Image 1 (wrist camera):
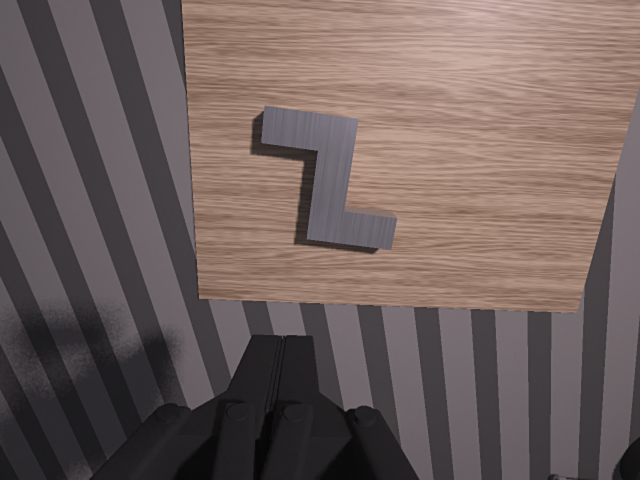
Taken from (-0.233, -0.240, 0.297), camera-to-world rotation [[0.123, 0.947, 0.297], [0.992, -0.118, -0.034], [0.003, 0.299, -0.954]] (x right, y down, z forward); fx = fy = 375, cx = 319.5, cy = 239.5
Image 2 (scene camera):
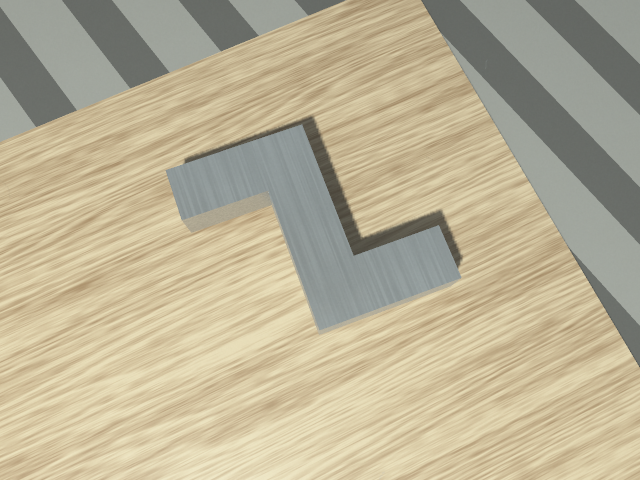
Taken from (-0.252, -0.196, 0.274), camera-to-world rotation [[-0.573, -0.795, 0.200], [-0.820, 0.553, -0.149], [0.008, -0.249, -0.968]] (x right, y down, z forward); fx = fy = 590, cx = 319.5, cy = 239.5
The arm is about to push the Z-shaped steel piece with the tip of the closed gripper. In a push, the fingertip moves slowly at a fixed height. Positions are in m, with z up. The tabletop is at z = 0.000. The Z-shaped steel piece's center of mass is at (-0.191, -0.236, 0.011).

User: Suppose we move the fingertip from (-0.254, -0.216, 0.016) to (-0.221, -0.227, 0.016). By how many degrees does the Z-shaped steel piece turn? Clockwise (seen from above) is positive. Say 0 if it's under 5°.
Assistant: 0
